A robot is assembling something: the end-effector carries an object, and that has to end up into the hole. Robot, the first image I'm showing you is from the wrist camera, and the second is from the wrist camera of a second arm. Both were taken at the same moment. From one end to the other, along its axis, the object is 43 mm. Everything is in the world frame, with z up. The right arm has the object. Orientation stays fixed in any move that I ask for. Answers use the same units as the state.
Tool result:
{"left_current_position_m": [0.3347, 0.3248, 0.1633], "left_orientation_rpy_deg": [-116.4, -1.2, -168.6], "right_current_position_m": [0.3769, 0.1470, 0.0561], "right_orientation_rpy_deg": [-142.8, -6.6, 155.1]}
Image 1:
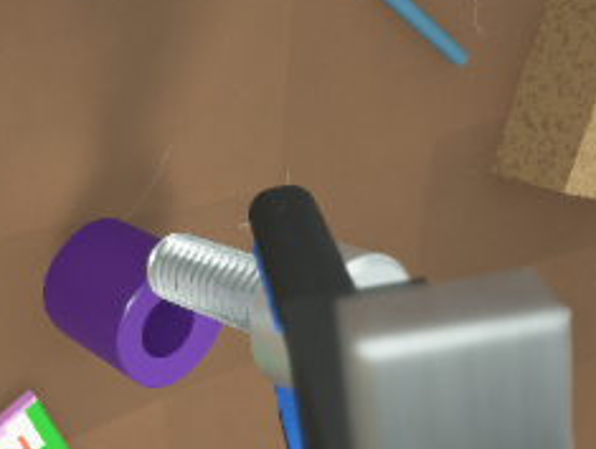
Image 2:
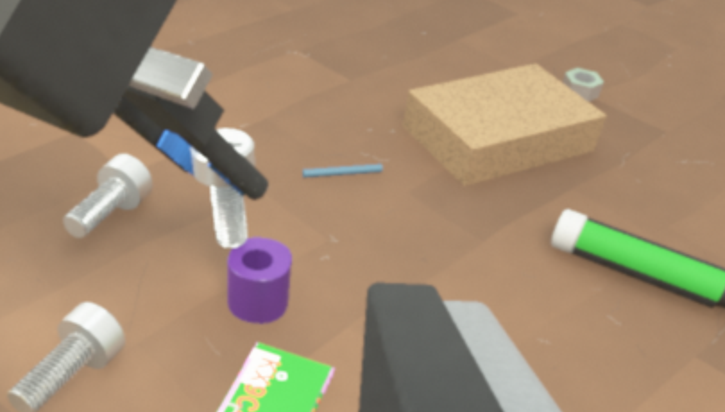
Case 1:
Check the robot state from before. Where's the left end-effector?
[0.3347, 0.3248, 0.1633]
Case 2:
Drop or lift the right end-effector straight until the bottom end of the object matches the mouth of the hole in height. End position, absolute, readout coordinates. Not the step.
[0.3769, 0.1470, 0.0537]
